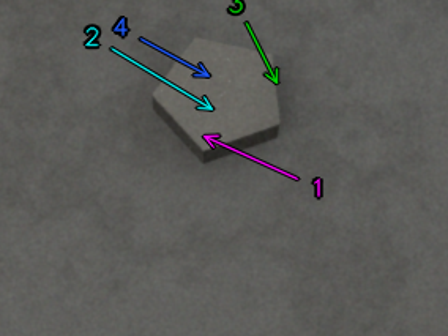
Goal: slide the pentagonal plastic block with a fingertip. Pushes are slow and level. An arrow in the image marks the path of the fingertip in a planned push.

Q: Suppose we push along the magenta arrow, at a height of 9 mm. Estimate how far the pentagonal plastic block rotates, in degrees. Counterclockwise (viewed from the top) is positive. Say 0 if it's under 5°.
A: -32
